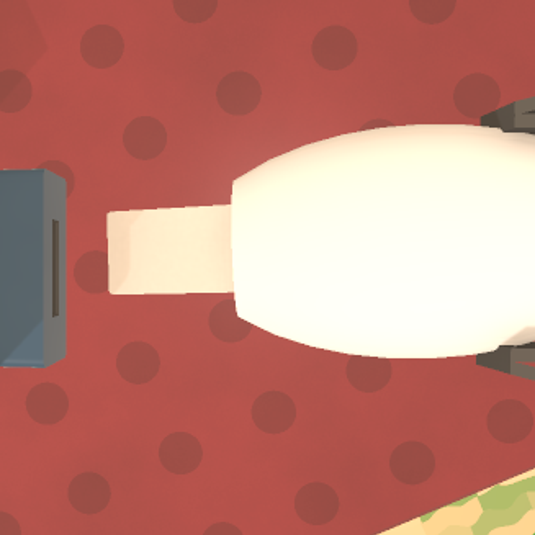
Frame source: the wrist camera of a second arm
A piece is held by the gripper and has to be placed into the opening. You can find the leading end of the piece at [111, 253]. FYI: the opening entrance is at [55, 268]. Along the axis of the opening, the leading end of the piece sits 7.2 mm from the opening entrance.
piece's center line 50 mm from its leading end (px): [521, 237]
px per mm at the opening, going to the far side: 1.3
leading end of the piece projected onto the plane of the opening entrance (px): [60, 253]
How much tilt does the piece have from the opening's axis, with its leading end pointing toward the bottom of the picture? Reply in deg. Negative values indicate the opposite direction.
1.9
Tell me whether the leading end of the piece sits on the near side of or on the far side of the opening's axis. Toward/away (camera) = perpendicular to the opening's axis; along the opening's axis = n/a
far side
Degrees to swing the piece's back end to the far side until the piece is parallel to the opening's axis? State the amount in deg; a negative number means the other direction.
10.0
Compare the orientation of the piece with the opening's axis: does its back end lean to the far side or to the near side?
near side
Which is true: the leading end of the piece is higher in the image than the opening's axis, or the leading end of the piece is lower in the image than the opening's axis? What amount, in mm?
higher, 2.1 mm
